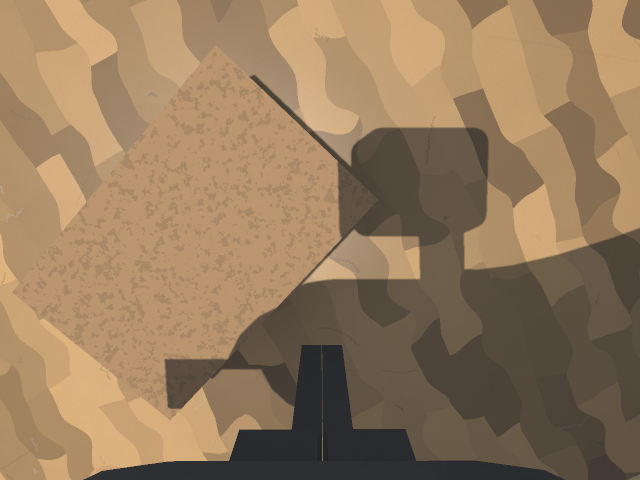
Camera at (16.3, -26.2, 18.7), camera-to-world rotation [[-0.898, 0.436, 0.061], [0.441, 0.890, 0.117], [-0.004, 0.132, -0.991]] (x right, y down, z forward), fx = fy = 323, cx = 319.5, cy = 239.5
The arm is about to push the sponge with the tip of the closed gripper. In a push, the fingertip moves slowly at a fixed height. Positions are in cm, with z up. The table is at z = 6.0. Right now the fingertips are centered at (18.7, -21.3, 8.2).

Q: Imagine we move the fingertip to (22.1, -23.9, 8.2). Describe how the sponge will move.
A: It slides, and turns clockwise by about 20° (seen from above).
